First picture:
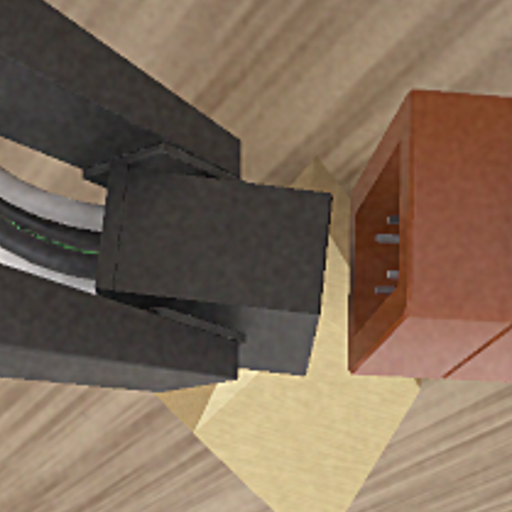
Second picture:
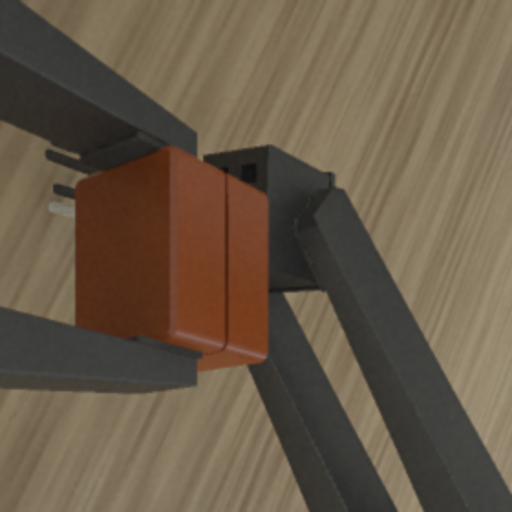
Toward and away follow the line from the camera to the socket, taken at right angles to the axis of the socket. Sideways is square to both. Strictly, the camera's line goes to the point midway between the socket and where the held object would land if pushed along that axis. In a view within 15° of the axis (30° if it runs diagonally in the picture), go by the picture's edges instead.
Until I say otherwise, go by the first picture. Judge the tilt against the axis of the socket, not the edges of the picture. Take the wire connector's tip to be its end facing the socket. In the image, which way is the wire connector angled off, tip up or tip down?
Tip down

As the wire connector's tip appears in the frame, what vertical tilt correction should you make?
Tip tilted up

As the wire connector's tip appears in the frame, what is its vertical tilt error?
Tip tilted down

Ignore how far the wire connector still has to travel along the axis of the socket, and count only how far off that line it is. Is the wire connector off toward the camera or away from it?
away

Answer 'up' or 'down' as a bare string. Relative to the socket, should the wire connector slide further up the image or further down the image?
up

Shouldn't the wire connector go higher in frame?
Yes

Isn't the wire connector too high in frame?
No

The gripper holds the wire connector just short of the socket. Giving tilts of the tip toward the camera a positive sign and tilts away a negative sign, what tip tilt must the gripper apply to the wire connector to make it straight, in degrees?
-8°

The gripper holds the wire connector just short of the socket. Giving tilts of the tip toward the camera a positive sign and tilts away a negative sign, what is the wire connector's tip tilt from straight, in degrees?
+8°
